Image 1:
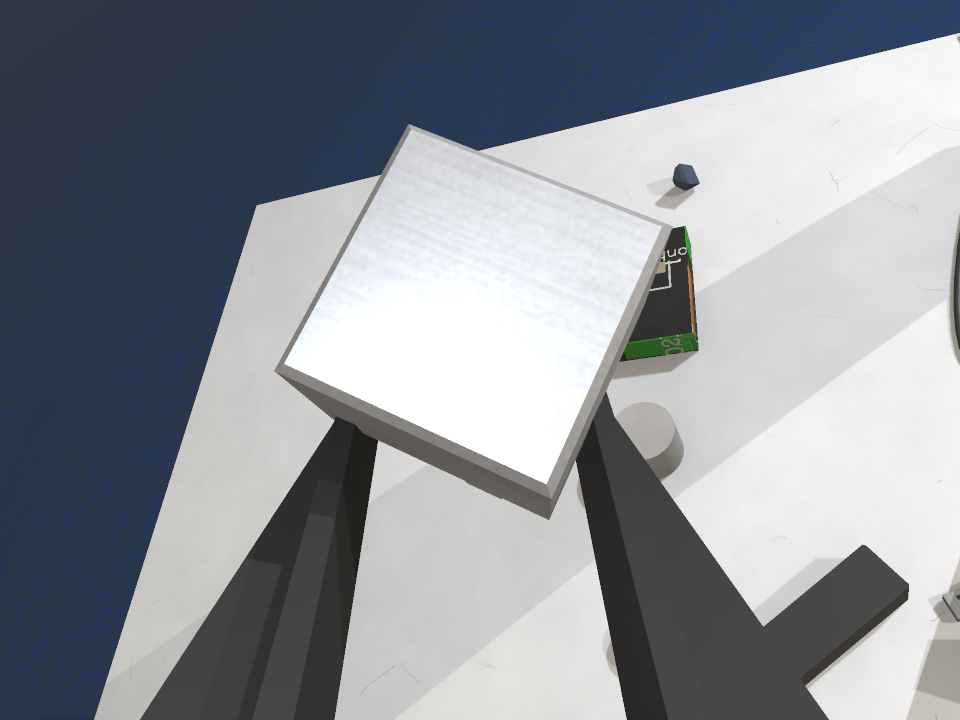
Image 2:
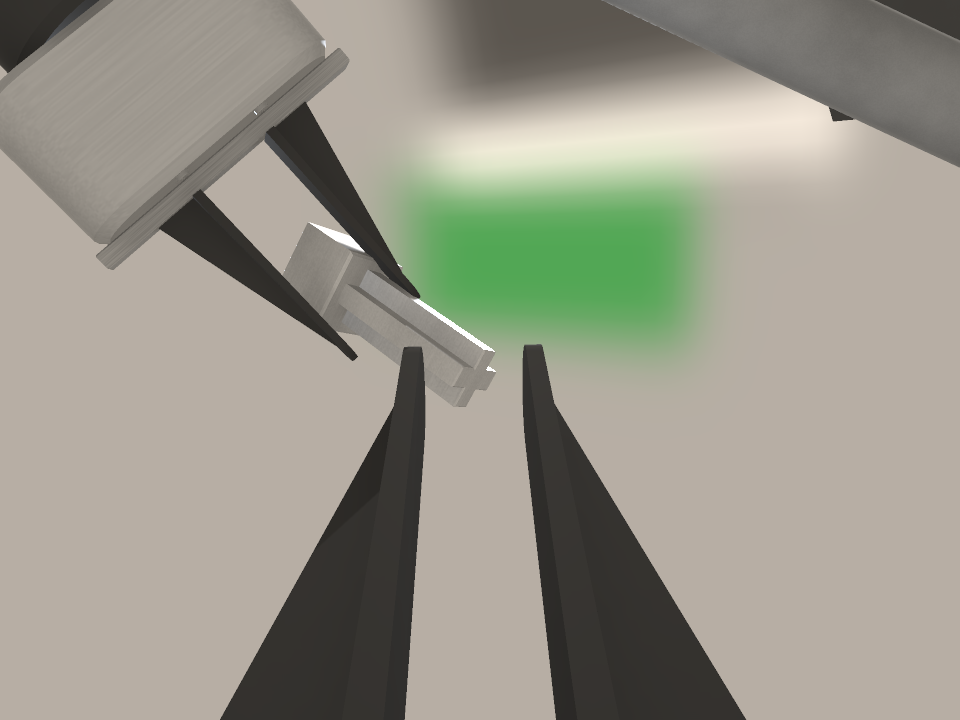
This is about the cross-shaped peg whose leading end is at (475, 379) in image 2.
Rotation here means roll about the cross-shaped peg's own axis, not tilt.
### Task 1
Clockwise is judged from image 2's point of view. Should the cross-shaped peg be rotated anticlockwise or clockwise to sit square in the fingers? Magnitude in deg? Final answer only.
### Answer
clockwise, 26°

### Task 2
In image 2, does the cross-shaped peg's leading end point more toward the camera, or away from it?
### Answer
toward

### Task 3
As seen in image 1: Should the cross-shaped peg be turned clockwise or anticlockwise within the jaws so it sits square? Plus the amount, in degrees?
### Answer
anticlockwise, 26°

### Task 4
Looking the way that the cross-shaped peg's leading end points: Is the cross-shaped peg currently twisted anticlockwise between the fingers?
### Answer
no
